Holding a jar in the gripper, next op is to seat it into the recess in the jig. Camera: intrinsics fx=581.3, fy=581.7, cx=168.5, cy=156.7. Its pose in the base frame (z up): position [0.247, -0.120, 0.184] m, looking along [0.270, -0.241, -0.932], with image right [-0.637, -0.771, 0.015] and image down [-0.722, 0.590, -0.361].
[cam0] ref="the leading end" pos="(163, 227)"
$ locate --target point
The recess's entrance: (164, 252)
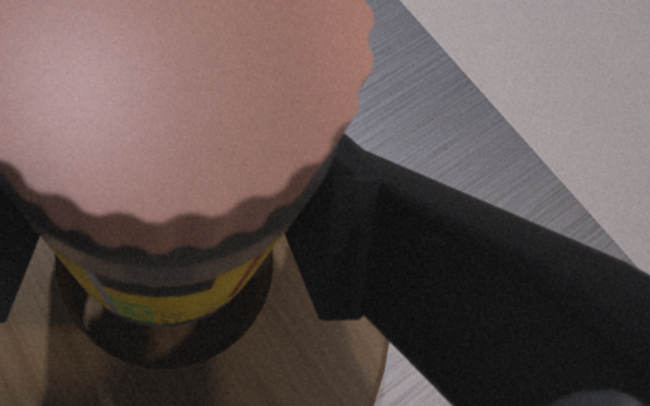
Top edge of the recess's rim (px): (164, 151)
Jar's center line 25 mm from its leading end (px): (162, 192)
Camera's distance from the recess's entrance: 13.4 cm
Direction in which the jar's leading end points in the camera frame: [0.00, 0.37, 0.93]
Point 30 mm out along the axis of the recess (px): (165, 217)
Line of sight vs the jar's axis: 14.8°
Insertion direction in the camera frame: [-0.01, 0.36, 0.93]
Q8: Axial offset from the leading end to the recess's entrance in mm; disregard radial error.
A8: Hard to tell from nearly end-on: probably 1 to 16 mm. A side view would help.
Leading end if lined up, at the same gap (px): (164, 247)
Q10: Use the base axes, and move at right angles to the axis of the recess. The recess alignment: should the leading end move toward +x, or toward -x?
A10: -x
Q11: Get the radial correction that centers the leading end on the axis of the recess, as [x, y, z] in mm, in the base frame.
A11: [-3.7, 2.6, 0.0]
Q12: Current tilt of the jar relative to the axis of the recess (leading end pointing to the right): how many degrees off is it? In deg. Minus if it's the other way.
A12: 0.6
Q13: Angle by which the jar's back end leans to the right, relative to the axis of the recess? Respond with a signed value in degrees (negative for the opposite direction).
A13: -0.6
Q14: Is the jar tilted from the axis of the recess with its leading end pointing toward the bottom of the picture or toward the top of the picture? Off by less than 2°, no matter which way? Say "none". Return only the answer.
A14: none
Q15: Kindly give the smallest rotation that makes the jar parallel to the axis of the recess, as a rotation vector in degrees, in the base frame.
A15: [0, -1, 0]
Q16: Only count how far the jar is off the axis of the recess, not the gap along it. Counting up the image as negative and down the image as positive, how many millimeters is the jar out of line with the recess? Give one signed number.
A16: -4.5 mm
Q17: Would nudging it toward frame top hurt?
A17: Yes
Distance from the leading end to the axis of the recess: 4.5 mm
